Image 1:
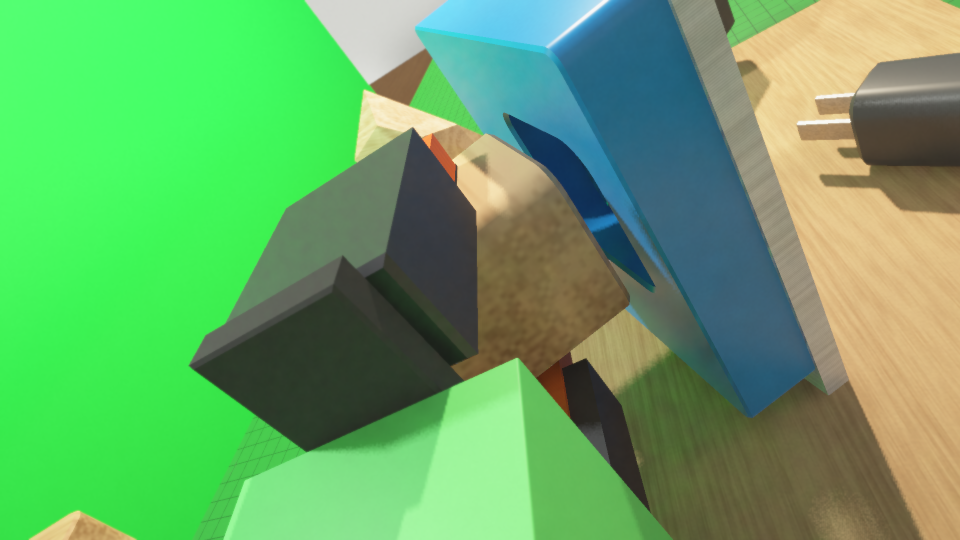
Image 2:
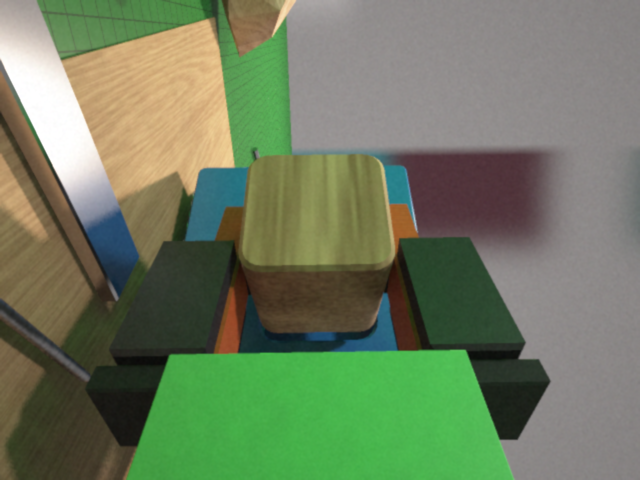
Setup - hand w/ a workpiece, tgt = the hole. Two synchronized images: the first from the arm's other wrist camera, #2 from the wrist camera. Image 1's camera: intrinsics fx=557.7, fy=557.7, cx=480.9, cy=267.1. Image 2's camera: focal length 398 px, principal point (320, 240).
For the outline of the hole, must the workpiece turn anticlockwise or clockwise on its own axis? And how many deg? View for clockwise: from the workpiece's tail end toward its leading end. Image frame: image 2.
0.0°
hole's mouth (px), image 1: (575, 200)
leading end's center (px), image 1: (558, 213)
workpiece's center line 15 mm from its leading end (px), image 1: (506, 254)
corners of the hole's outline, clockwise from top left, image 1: (498, 111), (575, 149), (661, 299), (575, 232)
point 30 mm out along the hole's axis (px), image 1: (471, 281)
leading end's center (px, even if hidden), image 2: (317, 280)
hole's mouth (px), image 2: (317, 286)
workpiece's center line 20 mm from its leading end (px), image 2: (317, 252)
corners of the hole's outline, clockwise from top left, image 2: (266, 242), (367, 240), (376, 338), (259, 340)
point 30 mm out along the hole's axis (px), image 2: (316, 244)
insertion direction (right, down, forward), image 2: [0.00, 0.55, 0.84]
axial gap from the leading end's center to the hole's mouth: 5 mm
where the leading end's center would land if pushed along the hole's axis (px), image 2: (317, 286)
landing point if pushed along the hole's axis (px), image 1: (575, 199)

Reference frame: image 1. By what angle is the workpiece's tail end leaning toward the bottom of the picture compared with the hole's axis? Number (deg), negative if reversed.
0.1
